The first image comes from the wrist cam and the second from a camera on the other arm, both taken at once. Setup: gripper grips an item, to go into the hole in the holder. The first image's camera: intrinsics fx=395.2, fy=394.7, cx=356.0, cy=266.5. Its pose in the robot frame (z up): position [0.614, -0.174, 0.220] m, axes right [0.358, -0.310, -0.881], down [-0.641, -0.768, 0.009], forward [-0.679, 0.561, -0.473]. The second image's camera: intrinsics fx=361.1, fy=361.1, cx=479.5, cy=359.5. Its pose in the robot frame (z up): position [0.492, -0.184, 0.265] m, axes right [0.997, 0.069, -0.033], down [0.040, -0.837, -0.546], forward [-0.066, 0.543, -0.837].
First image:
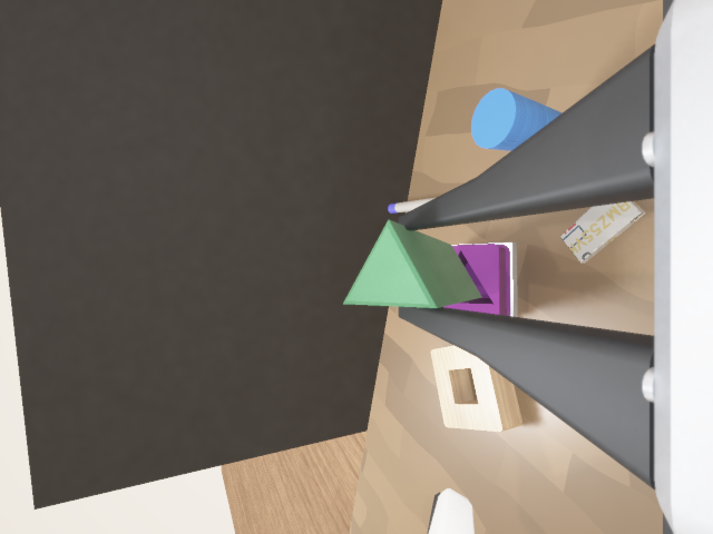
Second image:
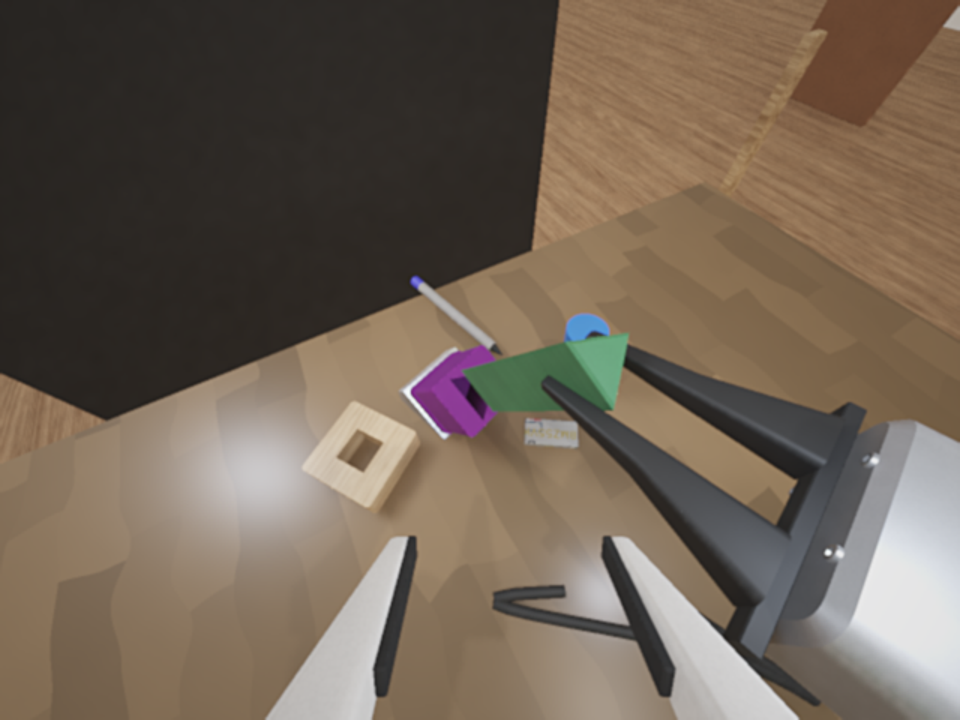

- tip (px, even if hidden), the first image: [451, 279]
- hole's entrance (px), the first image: [461, 285]
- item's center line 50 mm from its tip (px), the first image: [427, 278]
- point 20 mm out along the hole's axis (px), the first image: [454, 287]
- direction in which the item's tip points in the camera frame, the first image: [0.43, 0.03, 0.90]
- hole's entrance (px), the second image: [477, 390]
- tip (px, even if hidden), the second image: [486, 381]
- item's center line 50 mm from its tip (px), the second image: [532, 373]
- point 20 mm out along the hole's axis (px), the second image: [491, 389]
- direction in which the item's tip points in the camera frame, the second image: [-0.43, 0.13, 0.89]
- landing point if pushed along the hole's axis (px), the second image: [479, 382]
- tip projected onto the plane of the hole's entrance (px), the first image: [456, 278]
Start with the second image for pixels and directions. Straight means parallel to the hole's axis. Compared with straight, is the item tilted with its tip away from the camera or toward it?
It's tilted with its tip toward the camera.
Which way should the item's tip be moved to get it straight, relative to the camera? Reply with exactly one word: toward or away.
away
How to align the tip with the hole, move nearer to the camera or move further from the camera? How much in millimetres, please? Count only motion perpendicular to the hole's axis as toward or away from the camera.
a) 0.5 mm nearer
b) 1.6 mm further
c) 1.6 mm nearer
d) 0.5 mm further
c
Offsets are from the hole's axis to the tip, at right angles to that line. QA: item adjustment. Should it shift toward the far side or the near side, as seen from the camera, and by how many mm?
Near side, 1.6 mm
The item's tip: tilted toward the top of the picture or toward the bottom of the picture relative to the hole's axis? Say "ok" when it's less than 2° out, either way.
ok
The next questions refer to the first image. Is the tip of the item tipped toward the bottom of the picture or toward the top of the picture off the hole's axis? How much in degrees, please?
down, 2°
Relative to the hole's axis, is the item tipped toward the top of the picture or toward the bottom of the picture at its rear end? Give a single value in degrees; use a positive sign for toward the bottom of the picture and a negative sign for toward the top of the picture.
-2
